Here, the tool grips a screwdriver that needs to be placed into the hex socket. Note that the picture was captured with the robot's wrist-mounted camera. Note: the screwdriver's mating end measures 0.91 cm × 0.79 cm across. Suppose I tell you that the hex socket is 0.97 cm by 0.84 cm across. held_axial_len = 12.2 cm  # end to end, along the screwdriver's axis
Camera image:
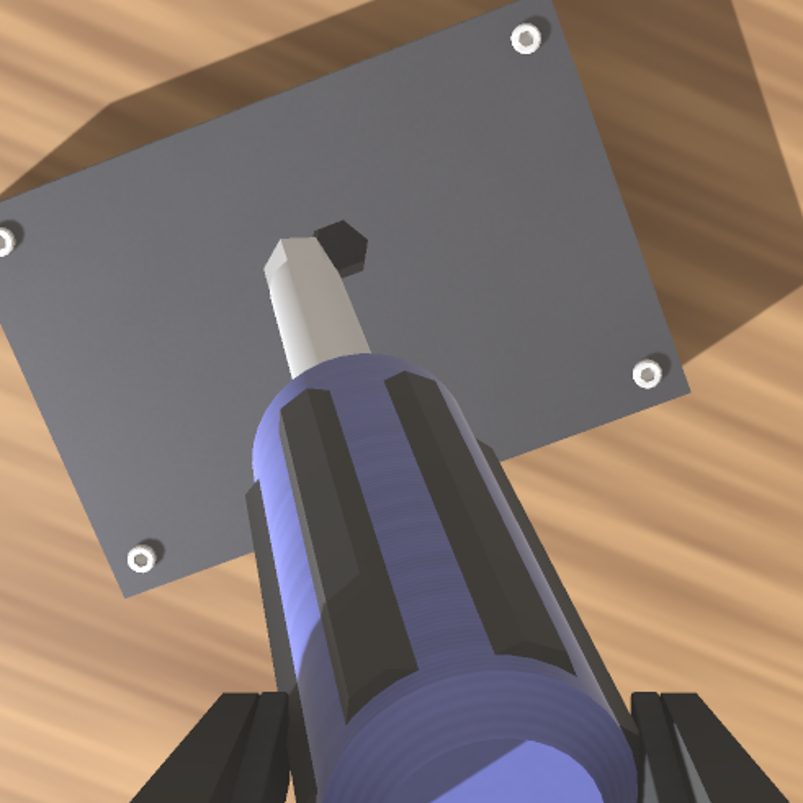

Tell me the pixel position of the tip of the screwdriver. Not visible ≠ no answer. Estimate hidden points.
[298, 265]
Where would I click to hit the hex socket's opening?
[338, 250]
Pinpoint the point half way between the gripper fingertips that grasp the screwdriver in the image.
[459, 734]
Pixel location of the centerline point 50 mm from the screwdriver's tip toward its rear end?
[347, 411]
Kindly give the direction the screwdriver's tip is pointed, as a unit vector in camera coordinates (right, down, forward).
[-0.19, -0.37, 0.91]
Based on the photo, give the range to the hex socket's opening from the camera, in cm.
25.4 cm
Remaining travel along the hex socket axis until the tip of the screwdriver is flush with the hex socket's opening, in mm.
Can't tell exactly from nearly end-on: probably 22 to 48 mm. A side view would settle it.
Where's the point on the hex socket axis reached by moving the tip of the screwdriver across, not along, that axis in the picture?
[317, 294]
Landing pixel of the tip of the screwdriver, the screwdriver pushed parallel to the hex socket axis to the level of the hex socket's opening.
[322, 226]
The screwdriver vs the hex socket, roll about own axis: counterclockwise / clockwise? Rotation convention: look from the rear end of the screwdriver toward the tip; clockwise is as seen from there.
clockwise
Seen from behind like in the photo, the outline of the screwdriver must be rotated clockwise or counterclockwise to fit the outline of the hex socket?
counterclockwise
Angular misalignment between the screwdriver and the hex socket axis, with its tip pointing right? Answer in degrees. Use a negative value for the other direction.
-11
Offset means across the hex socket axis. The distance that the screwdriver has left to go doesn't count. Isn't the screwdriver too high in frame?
Yes
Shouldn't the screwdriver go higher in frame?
No
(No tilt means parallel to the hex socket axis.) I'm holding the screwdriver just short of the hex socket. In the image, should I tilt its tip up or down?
Down
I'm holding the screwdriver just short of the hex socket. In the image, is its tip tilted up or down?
Up
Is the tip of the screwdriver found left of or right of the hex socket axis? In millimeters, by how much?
left, 2.5 mm
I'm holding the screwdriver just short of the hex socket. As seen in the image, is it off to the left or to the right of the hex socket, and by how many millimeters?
To the left, 2.5 mm
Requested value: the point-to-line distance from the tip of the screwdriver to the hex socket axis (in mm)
4.6 mm
